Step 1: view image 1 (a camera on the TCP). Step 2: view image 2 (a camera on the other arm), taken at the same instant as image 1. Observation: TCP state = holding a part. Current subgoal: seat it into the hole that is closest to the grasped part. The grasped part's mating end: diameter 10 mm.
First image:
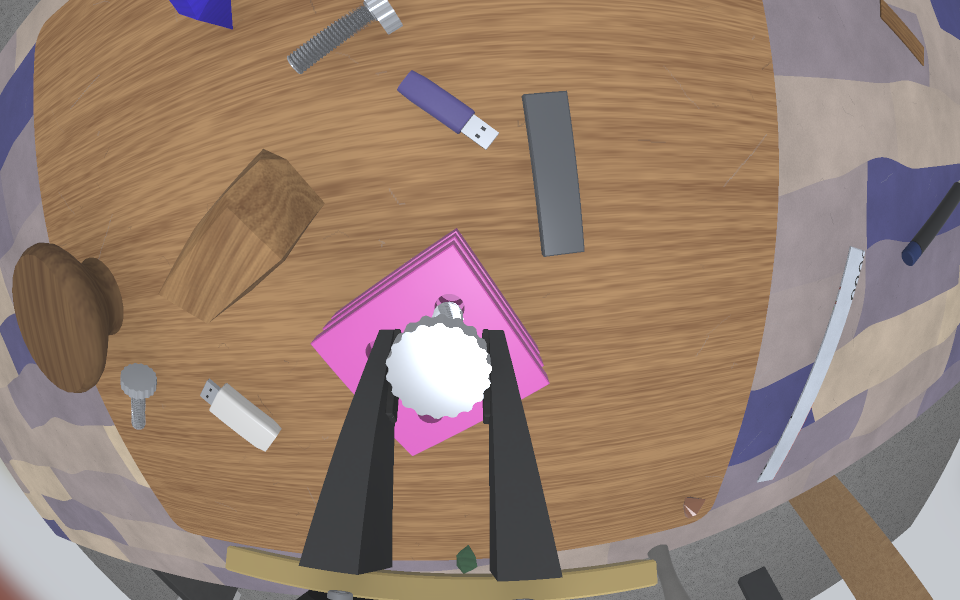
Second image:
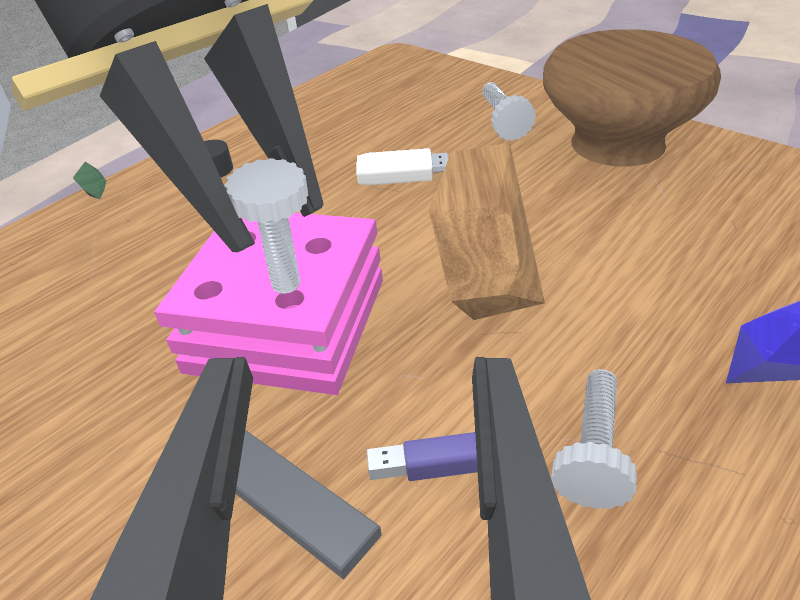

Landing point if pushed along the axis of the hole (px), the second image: (289, 298)
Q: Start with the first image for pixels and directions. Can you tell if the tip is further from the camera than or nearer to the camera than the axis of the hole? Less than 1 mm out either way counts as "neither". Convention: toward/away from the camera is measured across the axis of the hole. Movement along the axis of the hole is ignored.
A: neither
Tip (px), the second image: (286, 284)
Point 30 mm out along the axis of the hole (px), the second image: (272, 229)
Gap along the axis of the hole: 6.8 mm
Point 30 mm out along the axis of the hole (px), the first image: (443, 347)
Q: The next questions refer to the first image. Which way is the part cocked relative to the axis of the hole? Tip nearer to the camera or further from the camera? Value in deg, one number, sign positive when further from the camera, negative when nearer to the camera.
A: 4
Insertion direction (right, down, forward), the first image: [0.00, -0.34, 0.94]
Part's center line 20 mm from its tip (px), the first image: (444, 338)
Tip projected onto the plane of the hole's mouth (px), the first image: (449, 308)
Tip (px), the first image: (448, 315)
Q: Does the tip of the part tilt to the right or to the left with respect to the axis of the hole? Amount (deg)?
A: 1 degree right
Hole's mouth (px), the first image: (449, 308)
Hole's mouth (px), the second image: (289, 299)
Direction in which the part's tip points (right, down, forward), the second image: [0.01, 0.70, 0.71]
